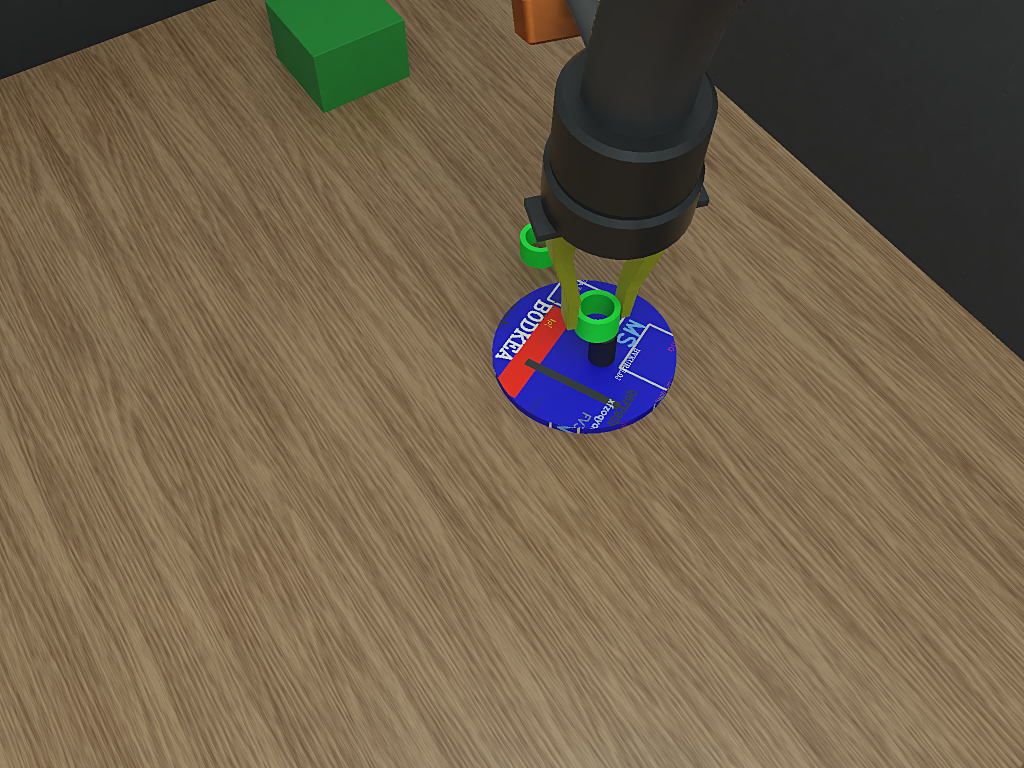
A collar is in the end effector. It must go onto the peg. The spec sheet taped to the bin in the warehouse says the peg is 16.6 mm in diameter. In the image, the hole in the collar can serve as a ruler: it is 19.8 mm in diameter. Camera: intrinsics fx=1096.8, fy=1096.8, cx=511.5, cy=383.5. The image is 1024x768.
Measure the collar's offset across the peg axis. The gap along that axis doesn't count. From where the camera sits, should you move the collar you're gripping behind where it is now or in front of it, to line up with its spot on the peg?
Behind

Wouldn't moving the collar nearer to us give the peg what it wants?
No

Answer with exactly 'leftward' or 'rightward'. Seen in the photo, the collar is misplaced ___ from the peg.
leftward

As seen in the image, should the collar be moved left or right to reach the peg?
Right

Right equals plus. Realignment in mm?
5 mm

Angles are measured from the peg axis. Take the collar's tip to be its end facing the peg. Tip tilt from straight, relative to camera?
3° toward the camera.

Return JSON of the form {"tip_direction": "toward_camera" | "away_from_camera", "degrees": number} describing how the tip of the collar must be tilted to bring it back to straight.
{"tip_direction": "away_from_camera", "degrees": 3}
